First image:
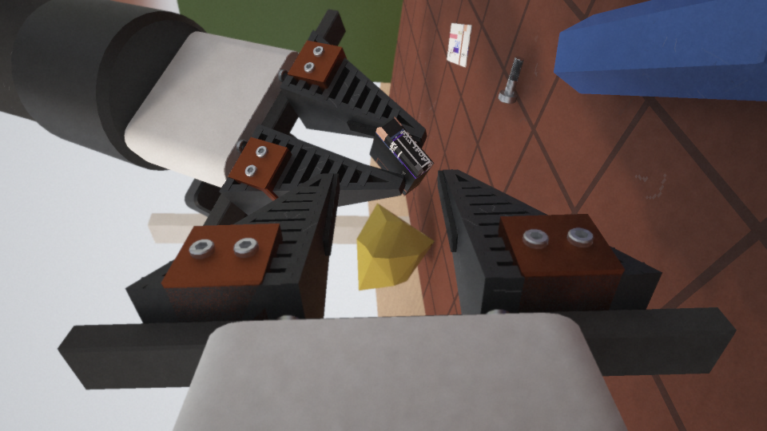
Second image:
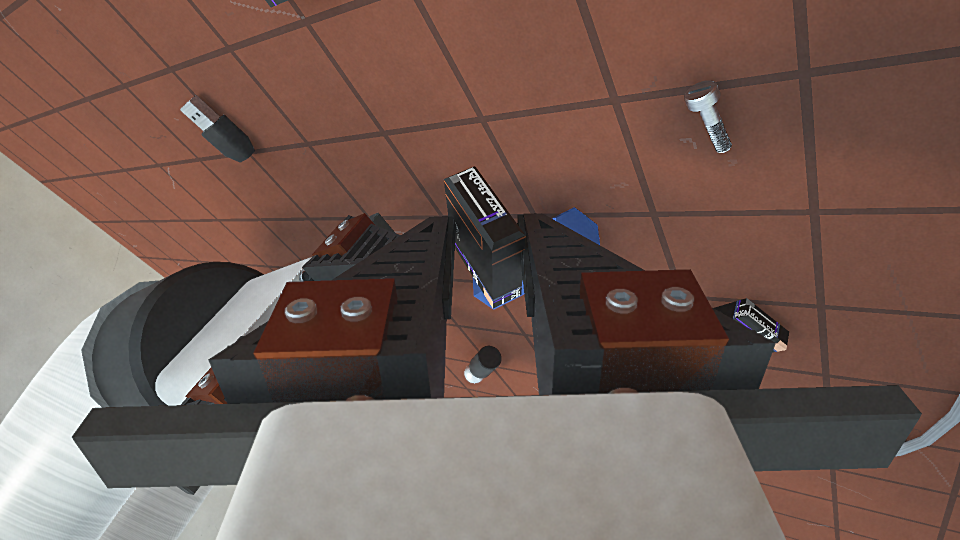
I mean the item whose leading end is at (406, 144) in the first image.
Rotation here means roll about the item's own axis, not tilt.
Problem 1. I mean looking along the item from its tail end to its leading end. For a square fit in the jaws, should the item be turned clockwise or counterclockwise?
clockwise

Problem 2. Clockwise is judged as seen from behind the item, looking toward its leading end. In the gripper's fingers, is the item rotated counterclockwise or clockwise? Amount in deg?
counterclockwise, 27°

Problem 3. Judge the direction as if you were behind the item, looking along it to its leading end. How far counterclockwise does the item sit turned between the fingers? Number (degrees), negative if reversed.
27
